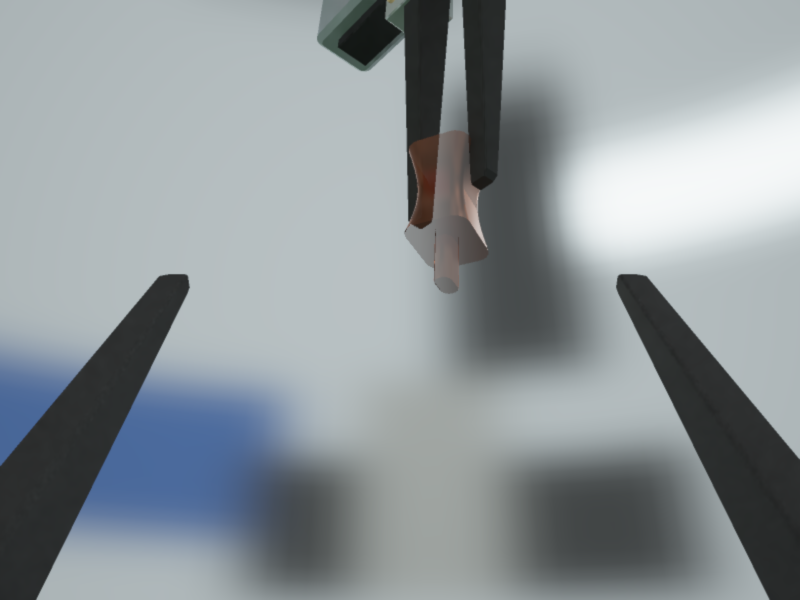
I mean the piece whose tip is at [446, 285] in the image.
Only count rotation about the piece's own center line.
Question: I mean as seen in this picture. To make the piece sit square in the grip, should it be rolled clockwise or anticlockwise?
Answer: Anticlockwise
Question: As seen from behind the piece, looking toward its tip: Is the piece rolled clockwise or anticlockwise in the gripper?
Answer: Anticlockwise
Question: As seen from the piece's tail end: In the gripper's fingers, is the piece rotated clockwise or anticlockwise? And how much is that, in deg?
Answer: Anticlockwise, 23.9 degrees
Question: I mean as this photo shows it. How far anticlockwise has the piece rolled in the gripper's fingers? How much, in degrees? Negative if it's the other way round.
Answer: -23.9
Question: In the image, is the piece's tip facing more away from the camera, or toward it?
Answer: Toward
